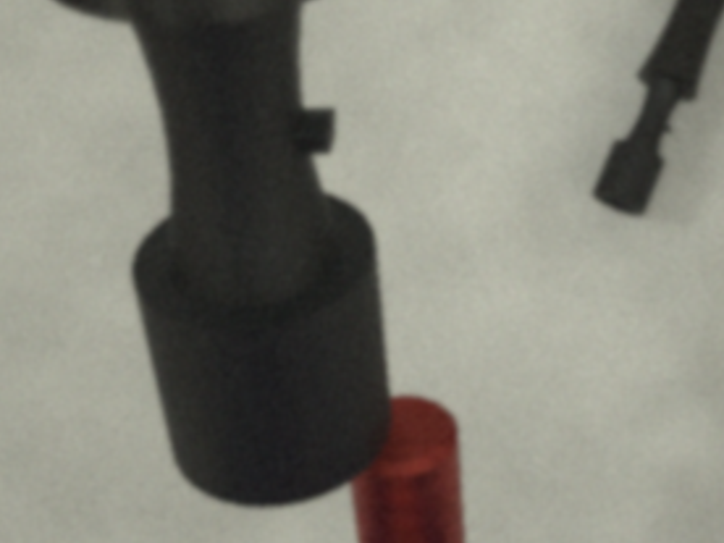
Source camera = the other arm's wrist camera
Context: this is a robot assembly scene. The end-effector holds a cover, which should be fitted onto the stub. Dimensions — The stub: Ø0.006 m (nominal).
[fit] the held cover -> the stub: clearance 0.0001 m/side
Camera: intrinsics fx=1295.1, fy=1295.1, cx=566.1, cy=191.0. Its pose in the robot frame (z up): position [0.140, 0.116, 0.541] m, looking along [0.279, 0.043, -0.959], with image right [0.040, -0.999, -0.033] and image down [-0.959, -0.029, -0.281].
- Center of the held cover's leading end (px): [283, 429]
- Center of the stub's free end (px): [401, 427]
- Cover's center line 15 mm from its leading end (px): [245, 190]
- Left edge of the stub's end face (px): [352, 435]
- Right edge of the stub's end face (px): [448, 419]
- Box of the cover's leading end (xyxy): [172, 357, 392, 511]
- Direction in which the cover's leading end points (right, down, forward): [-0.01, 0.83, 0.56]
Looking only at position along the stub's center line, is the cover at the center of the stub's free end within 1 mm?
Yes
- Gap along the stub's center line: 0.2 mm
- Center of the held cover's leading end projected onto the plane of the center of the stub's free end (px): [284, 432]
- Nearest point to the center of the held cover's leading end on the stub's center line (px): [400, 424]
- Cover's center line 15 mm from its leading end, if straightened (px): [243, 188]
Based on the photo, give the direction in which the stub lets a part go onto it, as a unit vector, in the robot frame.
[-0.64, 0.00, -0.76]
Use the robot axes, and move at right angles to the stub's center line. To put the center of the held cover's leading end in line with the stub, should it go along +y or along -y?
-y
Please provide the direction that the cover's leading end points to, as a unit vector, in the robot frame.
[-0.63, 0.01, -0.77]
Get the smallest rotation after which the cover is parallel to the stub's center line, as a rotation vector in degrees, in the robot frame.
[0, 1, 0]
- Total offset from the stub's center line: 6.1 mm
